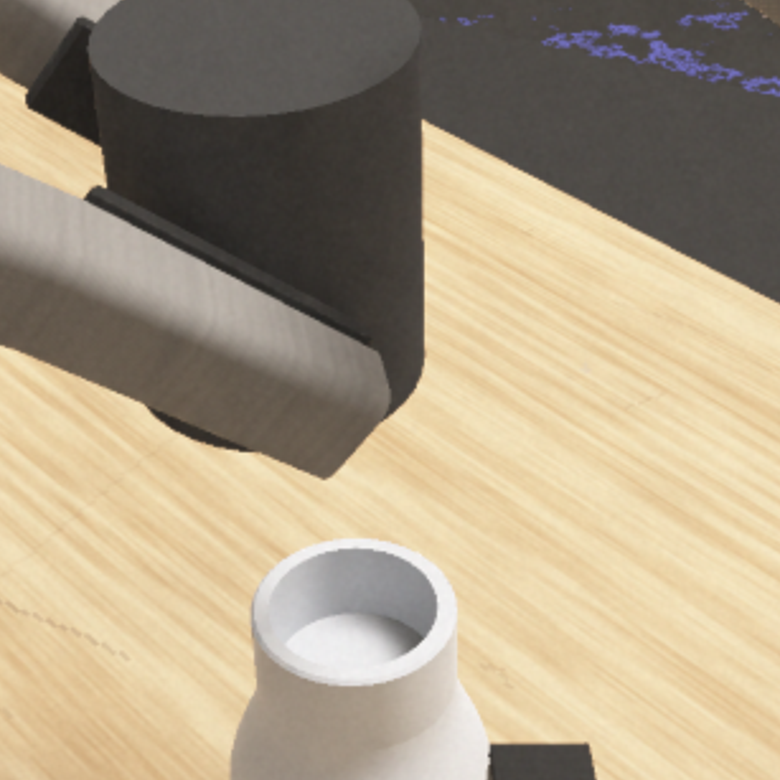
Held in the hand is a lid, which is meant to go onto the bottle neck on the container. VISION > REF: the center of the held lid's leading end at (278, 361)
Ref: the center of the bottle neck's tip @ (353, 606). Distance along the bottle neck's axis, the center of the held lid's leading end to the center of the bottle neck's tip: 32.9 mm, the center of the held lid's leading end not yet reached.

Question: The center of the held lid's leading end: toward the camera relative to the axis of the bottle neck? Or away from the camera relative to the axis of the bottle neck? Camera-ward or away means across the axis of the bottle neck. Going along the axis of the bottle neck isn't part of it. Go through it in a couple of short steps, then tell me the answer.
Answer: Leading end at (278, 361), bottle neck at (353, 606)
Gap along the axis ≈ 32.9 mm
Pushed straight on, it lands at (298, 630)
Its miss has a component of 21.0 px toward the camera
Scale that way ≈ 7.28 px/mm
Offset = 21.0 / 7.28 = 2.9 mm
=> toward
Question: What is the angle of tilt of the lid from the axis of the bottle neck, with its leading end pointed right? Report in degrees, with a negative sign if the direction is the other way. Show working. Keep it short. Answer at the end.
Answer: Leading end at (278, 361)
30 mm back along its center line: (255, 47)
If it were straight, that would be at (255, 47)
The difference has a component of 0.1 px left
At about 13.15 px/mm, that's 0.1 / 13.15 = 0.0 mm
Its tail end leans asin(0.0 / 30) = 0° that way
=> 0
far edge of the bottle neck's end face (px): (347, 538)
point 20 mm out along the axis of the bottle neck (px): (345, 451)
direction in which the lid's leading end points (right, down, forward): [0.05, 0.78, 0.62]
